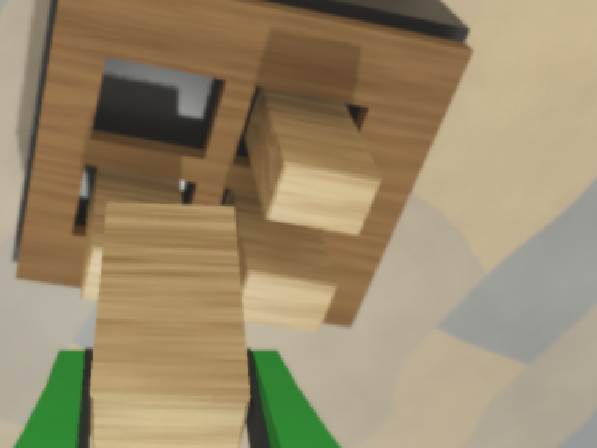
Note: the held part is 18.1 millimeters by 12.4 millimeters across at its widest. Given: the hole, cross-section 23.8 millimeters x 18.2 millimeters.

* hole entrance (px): (157, 110)
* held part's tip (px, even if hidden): (168, 232)
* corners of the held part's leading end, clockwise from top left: (110, 202), (230, 206), (222, 261), (110, 257)
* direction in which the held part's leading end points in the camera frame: [-0.01, -0.66, 0.75]
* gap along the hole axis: 45.9 mm
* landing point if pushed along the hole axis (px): (160, 98)
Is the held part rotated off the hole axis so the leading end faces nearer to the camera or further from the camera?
nearer
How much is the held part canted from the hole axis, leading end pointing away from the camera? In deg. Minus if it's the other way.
-10
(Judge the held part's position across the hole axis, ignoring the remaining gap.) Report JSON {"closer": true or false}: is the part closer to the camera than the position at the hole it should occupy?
{"closer": true}
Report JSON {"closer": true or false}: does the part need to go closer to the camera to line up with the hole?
{"closer": false}
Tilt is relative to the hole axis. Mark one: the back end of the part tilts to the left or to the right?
left
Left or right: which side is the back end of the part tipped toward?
Left
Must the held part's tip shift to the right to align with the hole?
no
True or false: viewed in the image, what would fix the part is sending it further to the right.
False
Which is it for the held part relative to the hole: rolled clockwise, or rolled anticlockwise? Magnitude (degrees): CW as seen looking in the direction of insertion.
10 degrees anticlockwise
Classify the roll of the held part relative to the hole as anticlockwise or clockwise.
anticlockwise
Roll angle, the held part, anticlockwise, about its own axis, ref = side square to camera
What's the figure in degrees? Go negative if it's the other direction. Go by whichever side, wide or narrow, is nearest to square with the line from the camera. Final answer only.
-2
